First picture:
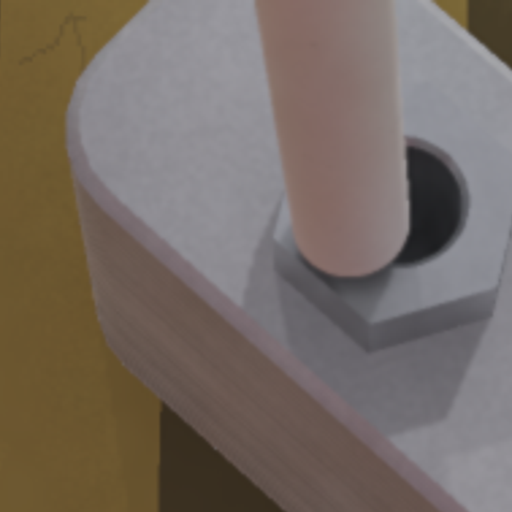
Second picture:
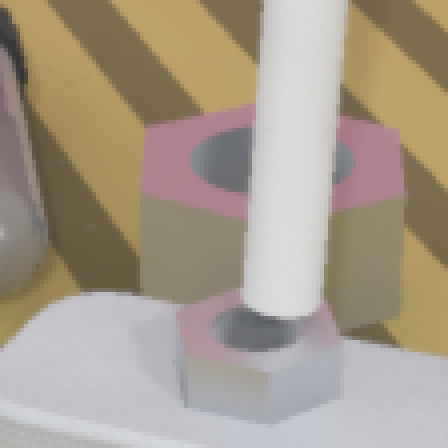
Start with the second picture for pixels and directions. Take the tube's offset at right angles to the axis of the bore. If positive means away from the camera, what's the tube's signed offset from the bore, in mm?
+3.4 mm
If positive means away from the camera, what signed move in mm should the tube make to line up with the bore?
-3.4 mm
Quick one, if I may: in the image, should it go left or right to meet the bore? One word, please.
left
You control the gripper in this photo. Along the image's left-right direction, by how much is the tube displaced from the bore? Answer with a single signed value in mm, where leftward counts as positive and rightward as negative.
-2.6 mm
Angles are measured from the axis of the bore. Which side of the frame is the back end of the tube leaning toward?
Right
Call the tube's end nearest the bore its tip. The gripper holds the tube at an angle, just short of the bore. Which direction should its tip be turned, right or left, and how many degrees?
Right, 3 degrees
